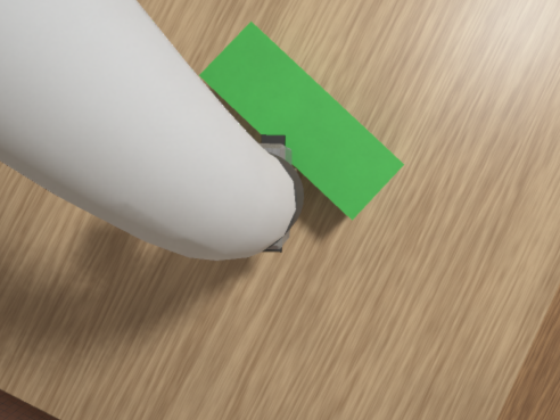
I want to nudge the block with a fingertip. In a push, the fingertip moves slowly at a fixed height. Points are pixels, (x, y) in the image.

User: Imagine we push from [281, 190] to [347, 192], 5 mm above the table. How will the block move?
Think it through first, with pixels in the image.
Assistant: In the image, it goes mostly right.
The center of mass is at [303, 123].
The push's line passes below the center of mass.
Pushing right, below the center of mass, turns it counterclockwise.
Answer: It slides, and turns counterclockwise by about 20° (seen from above).
